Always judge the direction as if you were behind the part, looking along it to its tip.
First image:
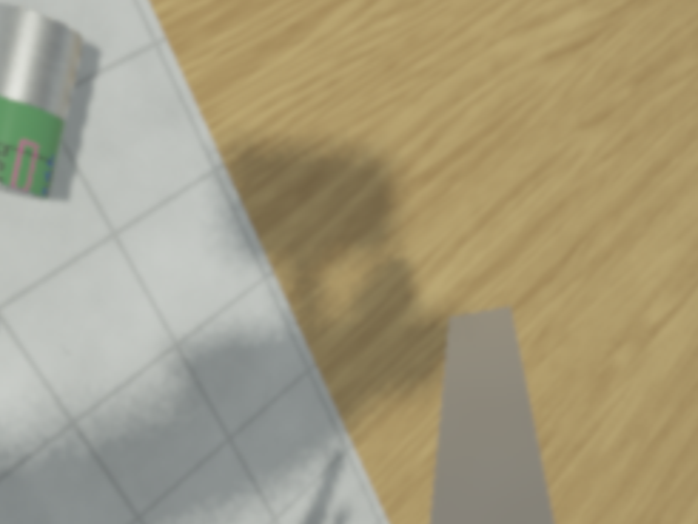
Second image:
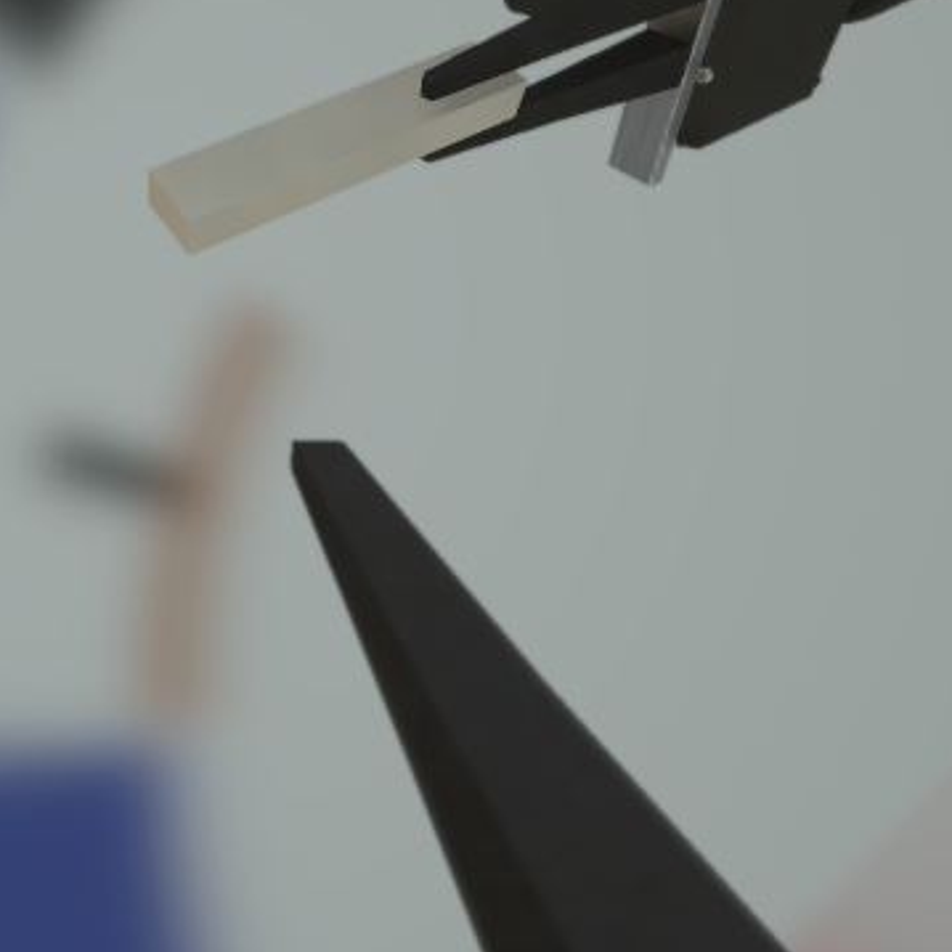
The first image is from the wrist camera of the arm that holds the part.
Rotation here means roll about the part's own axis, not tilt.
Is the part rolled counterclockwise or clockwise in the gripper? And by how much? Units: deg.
counterclockwise, 10 deg

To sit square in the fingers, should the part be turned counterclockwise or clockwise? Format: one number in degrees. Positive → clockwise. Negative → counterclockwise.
10
